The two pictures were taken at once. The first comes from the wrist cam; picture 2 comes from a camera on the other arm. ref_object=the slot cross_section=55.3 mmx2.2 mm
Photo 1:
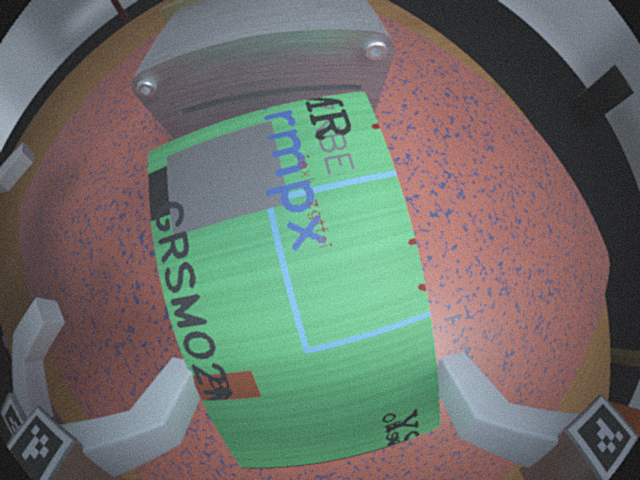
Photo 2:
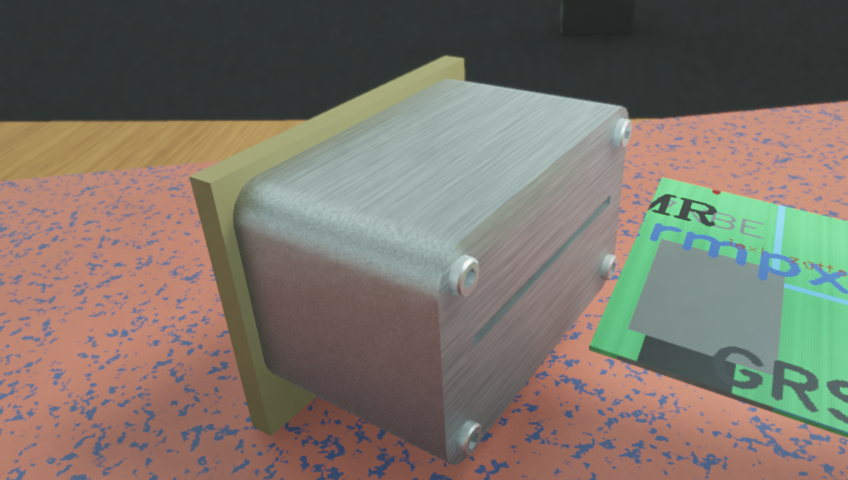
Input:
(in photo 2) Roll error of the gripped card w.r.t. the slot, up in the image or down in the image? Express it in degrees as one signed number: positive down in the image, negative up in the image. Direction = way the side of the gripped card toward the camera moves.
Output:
0
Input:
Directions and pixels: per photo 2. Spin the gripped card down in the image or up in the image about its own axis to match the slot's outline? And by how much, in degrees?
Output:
0°
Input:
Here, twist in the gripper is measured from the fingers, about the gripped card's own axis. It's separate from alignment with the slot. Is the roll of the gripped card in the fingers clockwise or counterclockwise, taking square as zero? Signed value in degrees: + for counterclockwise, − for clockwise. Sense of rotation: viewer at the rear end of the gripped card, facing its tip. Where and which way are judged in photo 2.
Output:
-1
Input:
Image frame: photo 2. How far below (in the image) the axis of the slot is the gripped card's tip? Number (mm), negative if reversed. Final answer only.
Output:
-6
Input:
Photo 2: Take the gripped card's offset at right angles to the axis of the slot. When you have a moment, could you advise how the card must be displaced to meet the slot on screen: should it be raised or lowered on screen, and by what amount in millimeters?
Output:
Lowered, 6 mm
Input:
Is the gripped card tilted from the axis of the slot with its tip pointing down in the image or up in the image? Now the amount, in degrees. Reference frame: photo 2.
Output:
0°
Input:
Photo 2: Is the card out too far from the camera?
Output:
No
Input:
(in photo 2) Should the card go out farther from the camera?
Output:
Yes
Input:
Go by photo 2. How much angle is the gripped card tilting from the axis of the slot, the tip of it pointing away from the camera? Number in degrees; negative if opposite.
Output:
-11
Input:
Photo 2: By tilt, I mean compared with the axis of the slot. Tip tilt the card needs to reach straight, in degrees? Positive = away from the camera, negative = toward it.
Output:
+11°
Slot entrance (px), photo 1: [264, 93]
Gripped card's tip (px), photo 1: [248, 113]
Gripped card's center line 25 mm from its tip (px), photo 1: [268, 219]
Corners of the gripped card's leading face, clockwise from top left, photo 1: [152, 149], [358, 91], [358, 93], [154, 150]
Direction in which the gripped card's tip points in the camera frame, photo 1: [-0.24, -0.97, 0.06]
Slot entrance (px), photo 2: [552, 260]
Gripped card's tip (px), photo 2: [631, 248]
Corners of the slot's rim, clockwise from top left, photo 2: [610, 195], [609, 204], [474, 347], [474, 336]
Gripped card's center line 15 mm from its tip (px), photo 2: [727, 274]
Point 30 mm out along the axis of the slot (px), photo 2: [722, 310]
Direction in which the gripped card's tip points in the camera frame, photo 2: [-0.90, -0.28, 0.35]
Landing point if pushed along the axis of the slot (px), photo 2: [549, 225]
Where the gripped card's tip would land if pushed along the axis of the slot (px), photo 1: [252, 74]
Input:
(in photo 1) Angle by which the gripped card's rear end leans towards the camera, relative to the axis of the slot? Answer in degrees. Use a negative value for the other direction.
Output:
-4
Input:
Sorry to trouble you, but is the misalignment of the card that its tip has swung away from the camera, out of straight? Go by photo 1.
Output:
No
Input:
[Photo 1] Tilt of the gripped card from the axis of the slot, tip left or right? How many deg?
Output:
10° left
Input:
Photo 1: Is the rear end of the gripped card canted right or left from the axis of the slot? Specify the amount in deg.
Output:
10° right
